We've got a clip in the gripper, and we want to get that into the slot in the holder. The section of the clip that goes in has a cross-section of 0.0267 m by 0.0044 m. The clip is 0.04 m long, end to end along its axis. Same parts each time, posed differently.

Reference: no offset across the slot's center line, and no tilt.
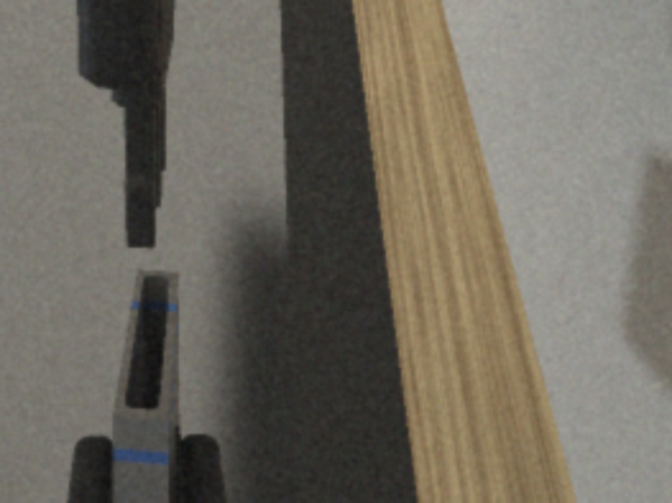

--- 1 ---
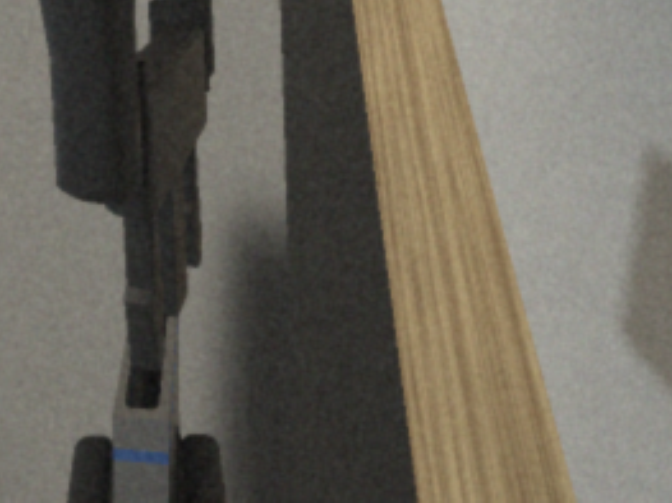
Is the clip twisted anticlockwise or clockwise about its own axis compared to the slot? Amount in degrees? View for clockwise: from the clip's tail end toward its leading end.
13° clockwise
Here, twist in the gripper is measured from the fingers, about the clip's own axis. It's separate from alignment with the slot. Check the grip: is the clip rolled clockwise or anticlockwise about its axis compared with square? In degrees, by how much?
0°
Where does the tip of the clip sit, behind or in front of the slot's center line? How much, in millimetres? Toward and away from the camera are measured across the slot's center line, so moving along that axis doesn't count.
9.0 mm in front

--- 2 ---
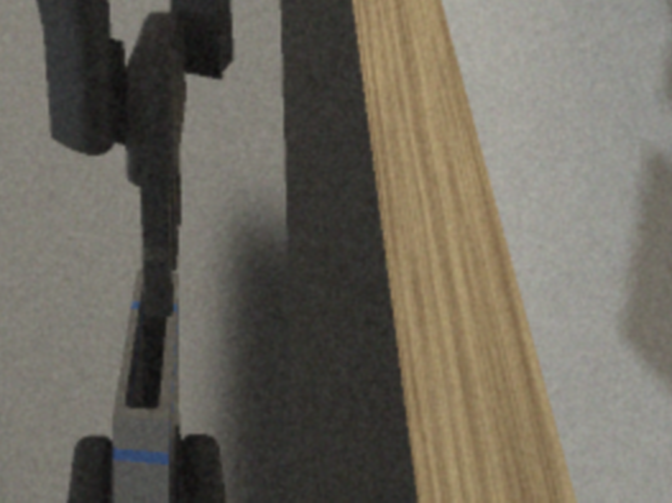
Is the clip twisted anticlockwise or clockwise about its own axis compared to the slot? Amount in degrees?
1° clockwise
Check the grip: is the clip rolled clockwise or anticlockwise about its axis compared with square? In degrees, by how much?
29° anticlockwise
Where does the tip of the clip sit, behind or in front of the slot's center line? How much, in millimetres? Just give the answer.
2.5 mm behind

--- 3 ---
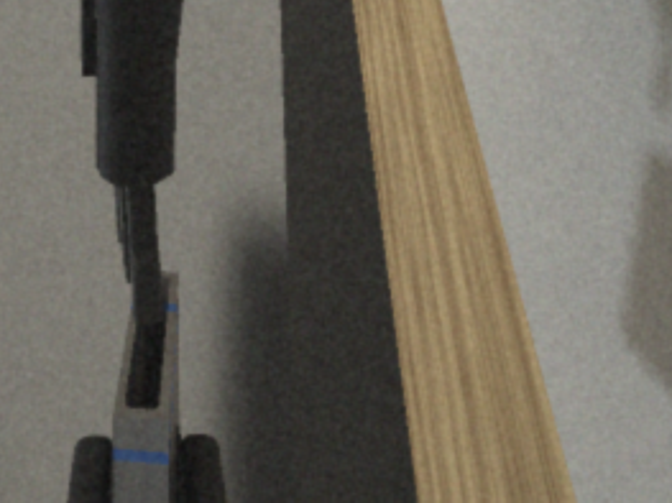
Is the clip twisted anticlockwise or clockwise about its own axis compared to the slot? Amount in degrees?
16° anticlockwise
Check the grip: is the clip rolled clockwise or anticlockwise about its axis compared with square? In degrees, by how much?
0°
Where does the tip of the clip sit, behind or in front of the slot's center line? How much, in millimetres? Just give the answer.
1.8 mm behind

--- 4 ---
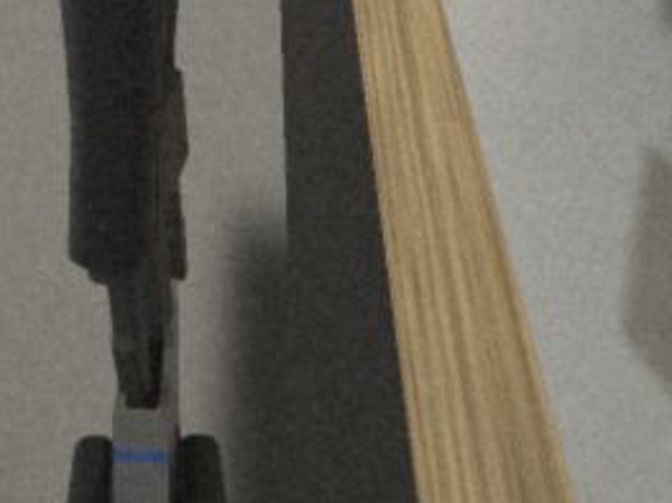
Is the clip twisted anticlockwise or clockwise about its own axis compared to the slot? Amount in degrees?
14° clockwise
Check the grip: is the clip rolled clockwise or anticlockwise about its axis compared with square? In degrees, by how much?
14° clockwise
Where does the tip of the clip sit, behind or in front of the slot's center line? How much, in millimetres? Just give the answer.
1.7 mm in front

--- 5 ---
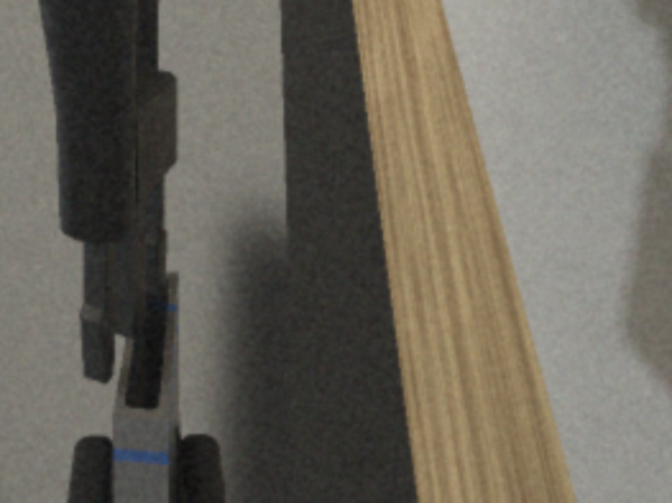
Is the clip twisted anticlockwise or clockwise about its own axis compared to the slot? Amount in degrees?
18° clockwise
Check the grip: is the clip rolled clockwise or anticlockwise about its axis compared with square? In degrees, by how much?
18° clockwise
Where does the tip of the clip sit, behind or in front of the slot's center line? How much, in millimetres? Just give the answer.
0.2 mm behind
